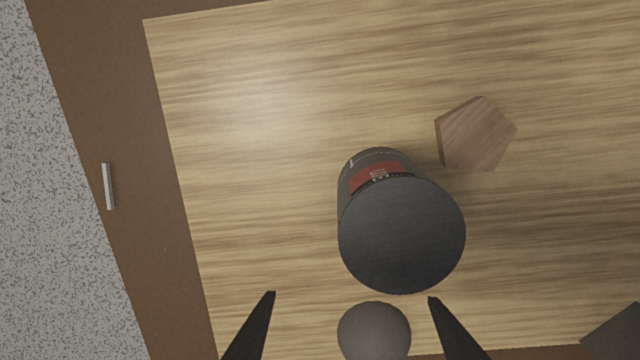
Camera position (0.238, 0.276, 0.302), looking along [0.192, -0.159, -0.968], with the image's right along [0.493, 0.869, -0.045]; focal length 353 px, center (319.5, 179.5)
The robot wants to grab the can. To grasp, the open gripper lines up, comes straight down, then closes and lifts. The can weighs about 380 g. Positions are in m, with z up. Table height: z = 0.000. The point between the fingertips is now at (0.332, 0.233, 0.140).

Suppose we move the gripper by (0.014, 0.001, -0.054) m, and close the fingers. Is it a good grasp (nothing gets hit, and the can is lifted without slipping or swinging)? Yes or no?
No

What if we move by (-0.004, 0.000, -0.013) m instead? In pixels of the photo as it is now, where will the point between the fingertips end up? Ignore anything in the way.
(346, 277)

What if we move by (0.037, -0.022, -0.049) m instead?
(345, 311)

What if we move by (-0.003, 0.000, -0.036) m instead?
(346, 260)

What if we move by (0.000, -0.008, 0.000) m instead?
(336, 303)

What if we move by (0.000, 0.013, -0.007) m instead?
(371, 278)

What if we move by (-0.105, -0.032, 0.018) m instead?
(168, 157)

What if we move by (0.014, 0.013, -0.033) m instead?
(377, 274)
